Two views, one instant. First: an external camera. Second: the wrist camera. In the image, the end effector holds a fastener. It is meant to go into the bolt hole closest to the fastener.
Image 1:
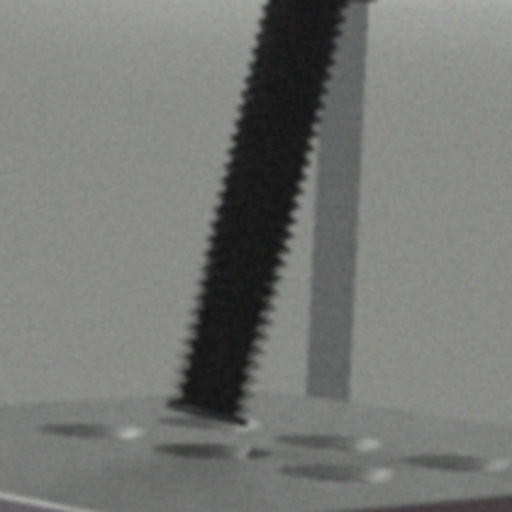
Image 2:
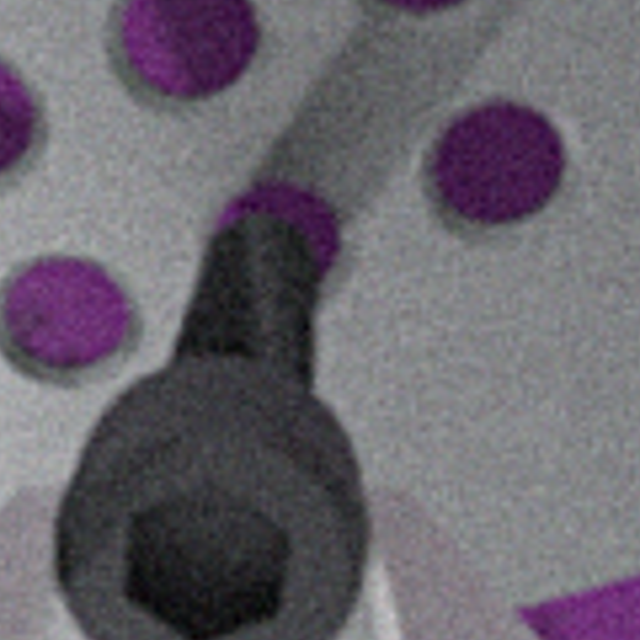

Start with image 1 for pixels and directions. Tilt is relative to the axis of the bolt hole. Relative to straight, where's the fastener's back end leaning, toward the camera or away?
It's leaning away from the camera.
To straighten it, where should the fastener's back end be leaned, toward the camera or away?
It should be leaned toward the camera.
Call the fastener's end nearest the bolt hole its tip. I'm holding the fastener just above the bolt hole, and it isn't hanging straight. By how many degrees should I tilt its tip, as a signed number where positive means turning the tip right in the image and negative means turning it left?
11°
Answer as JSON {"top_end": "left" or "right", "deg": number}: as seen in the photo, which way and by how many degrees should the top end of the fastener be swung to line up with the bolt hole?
{"top_end": "left", "deg": 11}
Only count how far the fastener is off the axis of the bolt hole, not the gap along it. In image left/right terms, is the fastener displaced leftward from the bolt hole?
Yes
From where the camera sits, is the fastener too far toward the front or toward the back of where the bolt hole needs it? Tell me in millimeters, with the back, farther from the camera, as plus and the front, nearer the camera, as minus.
+2.0 mm
